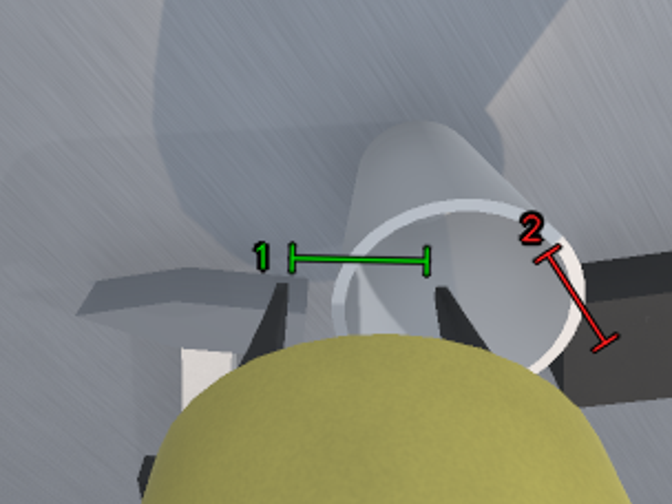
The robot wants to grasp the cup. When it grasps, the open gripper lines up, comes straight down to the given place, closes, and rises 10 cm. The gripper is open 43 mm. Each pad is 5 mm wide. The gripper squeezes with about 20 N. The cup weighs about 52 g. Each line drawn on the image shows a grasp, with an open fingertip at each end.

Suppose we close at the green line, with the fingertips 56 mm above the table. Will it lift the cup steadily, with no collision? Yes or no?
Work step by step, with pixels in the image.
Open fingertips: (292, 258) and (426, 261)
Way in: clear.
The fingers overlap it by 28 mm from their tips.
Width at the pads: 5 mm
Once gripped, the pads press on it about 10° from head-on.
Weight: about 52 g
Center of mass: (431, 226), 30 mm horizontally from the middle of where it's gripped
The pads can hold that.
Answer: Yes
